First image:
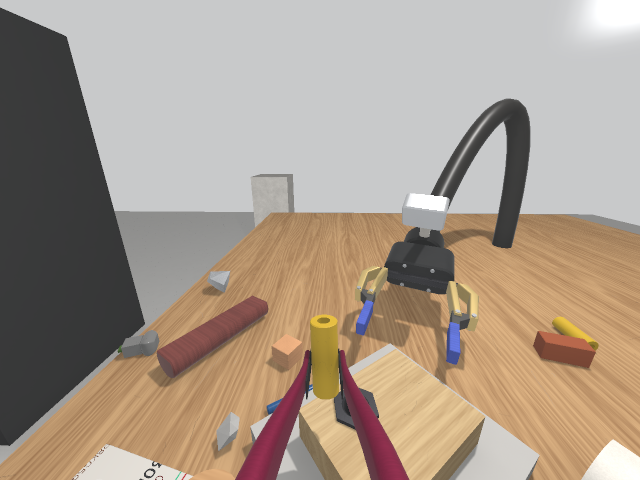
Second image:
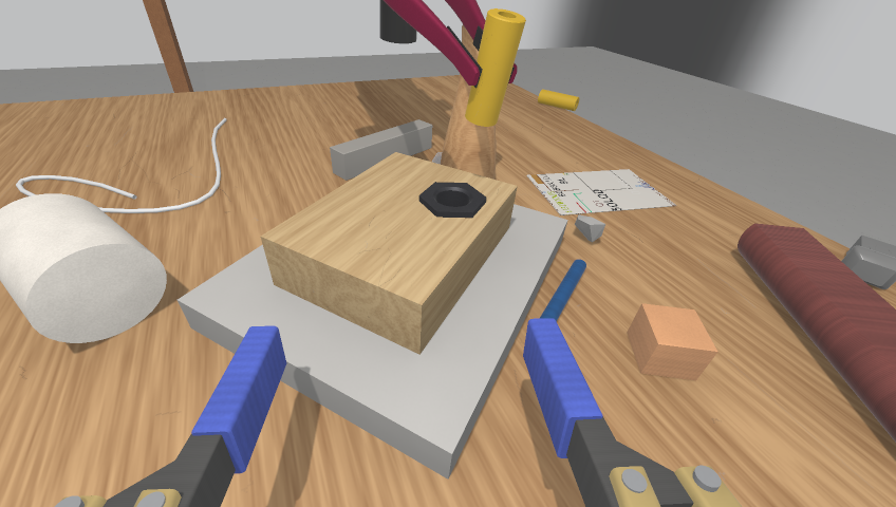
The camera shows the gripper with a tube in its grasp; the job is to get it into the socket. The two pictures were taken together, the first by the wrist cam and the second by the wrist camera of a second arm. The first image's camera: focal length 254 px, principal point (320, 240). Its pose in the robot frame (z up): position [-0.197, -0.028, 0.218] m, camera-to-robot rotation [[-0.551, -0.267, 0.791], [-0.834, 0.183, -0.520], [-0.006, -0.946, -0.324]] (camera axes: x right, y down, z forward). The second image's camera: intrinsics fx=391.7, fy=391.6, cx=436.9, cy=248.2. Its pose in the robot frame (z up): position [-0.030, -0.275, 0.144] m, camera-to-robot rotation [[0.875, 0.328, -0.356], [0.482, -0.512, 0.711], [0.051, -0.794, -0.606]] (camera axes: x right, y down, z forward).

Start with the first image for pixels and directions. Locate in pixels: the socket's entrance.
(355, 404)
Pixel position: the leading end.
(326, 389)
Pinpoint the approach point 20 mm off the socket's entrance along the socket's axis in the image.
(356, 383)
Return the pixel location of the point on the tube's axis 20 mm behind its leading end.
(325, 359)
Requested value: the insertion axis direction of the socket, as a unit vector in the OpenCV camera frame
[0.01, 0.95, 0.32]
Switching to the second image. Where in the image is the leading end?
(481, 118)
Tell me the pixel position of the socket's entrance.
(453, 196)
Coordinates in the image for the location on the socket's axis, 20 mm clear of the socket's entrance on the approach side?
(456, 158)
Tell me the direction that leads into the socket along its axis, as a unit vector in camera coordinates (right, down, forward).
[-0.05, 0.79, 0.61]
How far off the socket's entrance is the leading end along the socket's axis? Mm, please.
31 mm
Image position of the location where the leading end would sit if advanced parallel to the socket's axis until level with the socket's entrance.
(474, 176)
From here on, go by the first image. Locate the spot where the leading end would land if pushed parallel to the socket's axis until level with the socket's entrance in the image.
(325, 425)
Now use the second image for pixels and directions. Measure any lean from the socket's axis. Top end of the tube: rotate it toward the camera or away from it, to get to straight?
Away
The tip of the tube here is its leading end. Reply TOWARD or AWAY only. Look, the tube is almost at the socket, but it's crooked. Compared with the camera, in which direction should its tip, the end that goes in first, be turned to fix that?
TOWARD
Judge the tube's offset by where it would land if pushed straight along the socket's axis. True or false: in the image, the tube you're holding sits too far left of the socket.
False
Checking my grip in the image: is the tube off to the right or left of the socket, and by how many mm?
Right, 10 mm
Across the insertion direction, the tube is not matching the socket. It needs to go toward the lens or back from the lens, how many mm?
Toward the lens, 24 mm.
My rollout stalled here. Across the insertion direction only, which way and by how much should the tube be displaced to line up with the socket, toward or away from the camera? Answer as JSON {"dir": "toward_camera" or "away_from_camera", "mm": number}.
{"dir": "toward_camera", "mm": 24}
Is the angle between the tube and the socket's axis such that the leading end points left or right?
Left
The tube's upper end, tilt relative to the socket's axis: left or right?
Right
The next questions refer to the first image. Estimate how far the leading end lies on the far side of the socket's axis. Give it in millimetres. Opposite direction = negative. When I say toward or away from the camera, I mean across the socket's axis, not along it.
-17
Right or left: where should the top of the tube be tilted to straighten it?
right
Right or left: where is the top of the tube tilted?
left
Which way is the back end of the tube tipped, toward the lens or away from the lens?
Away from the lens
